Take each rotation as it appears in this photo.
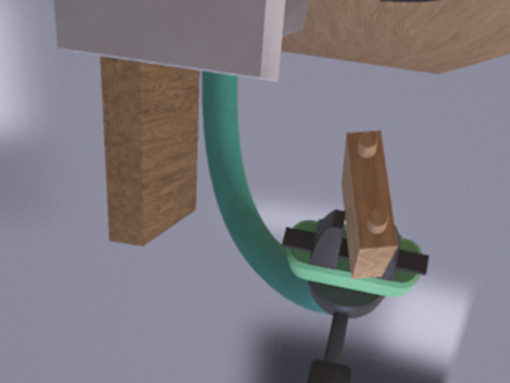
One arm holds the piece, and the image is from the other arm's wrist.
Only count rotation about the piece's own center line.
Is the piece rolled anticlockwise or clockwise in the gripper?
anticlockwise
